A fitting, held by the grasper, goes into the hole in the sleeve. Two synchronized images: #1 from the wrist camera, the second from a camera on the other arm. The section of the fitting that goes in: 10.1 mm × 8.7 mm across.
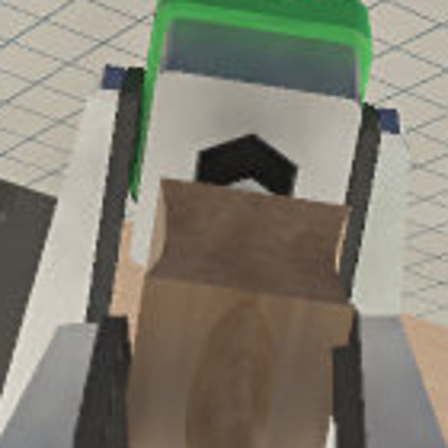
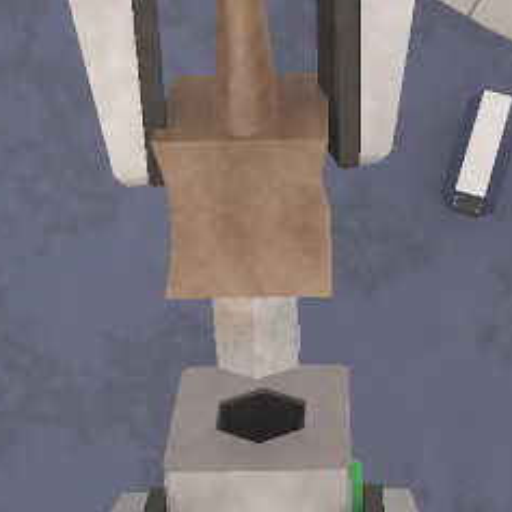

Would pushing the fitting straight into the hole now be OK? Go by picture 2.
Yes. It's lined up and straight, so guide it straight in.
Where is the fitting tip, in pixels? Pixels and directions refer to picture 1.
x=242, y=223
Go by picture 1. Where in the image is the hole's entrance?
x=243, y=184
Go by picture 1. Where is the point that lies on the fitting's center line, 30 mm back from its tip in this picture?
x=229, y=410
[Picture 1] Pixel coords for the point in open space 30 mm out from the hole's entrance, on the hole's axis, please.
x=231, y=354
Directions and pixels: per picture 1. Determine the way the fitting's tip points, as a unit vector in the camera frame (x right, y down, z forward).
[0.01, -0.38, 0.92]
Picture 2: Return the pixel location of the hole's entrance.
x=261, y=414
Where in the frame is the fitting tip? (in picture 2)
x=259, y=355
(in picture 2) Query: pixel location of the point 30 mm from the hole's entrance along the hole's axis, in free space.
x=248, y=167
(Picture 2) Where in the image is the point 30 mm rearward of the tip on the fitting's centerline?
x=245, y=94
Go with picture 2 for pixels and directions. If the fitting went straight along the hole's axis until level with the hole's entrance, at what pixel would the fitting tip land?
x=262, y=414
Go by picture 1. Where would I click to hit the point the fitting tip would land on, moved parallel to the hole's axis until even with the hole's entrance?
x=245, y=184
